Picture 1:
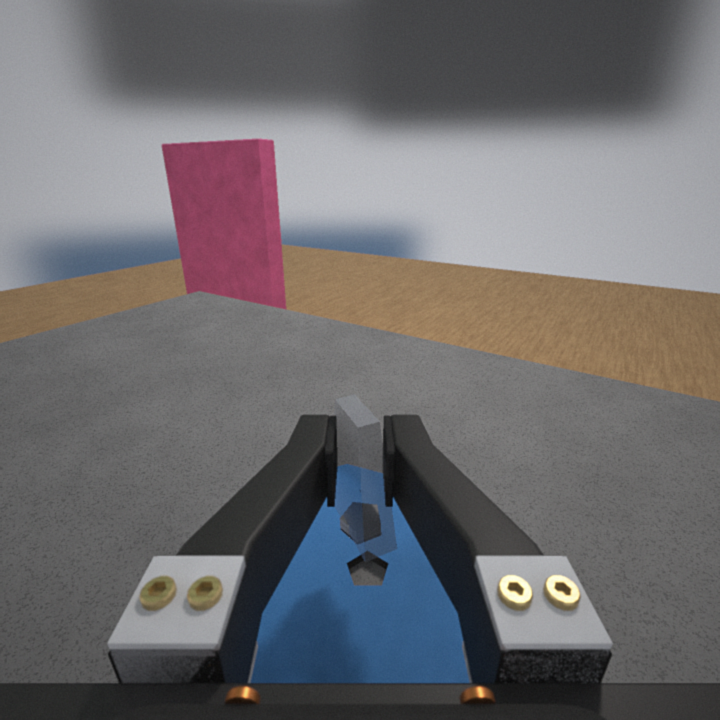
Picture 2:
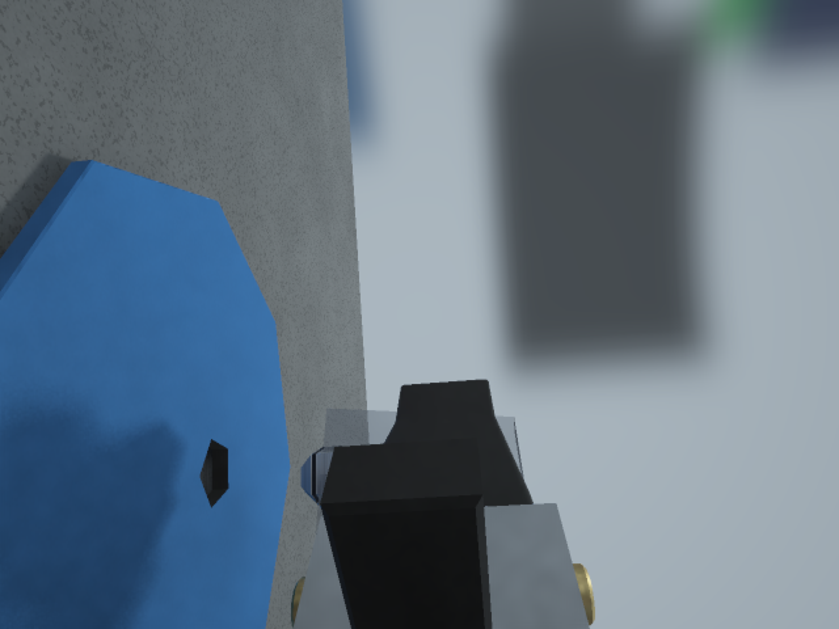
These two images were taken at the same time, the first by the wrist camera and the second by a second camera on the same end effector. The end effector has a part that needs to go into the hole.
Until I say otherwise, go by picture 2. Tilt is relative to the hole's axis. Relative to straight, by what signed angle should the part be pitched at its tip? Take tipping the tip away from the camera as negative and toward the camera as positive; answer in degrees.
+2°
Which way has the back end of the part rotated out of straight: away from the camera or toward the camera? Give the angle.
Toward the camera, 2°
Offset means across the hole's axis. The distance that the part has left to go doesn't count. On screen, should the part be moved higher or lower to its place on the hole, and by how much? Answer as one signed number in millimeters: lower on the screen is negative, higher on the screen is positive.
+2.7 mm
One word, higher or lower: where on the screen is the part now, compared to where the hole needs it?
lower
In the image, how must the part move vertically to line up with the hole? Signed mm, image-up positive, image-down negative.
+2.7 mm
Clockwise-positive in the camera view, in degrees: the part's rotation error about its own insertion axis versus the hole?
-24°
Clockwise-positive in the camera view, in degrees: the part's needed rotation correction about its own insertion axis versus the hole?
24°
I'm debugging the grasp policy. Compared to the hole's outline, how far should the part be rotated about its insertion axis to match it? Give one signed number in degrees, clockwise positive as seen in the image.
24°
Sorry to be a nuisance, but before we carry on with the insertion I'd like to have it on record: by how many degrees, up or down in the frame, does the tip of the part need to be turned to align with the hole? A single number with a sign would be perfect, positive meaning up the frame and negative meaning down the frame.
+2°
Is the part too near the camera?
Yes
